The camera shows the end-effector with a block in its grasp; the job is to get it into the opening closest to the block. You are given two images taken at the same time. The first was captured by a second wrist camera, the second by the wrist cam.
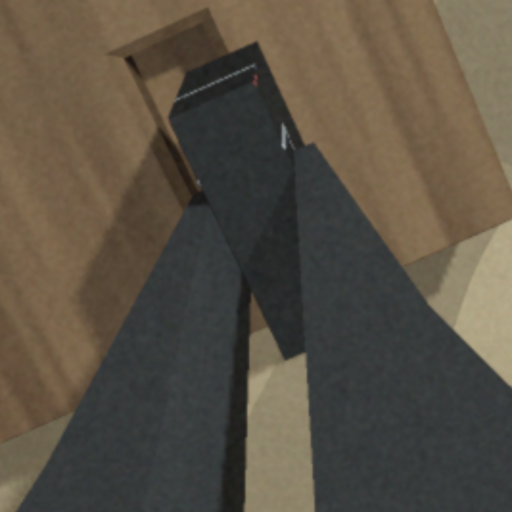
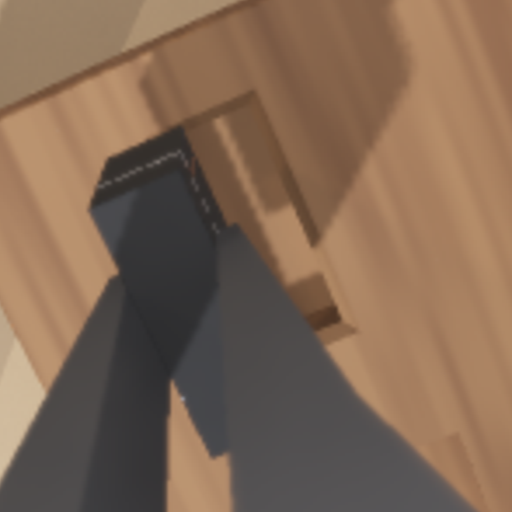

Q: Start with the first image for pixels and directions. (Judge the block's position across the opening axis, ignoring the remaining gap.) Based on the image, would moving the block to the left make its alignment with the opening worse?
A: No
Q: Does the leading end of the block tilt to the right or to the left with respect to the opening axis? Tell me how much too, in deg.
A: Right, 2.7 degrees
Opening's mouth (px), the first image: (212, 147)
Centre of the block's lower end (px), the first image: (270, 160)
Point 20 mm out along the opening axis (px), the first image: (211, 184)
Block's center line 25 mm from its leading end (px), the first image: (270, 214)
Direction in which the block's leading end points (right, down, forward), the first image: [0.00, -0.23, 0.97]
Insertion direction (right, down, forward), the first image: [-0.05, -0.23, 0.97]
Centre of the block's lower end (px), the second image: (195, 250)
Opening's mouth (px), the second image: (256, 236)
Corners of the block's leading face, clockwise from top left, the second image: (106, 158), (181, 124), (279, 339), (207, 369)
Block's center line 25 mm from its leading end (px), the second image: (195, 309)
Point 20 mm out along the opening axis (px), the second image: (257, 277)
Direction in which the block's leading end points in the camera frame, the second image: [0.00, -0.23, 0.97]
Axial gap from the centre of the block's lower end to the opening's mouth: 8.0 mm
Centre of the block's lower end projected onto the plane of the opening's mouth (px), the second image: (197, 235)
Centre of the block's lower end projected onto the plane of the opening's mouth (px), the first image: (267, 146)
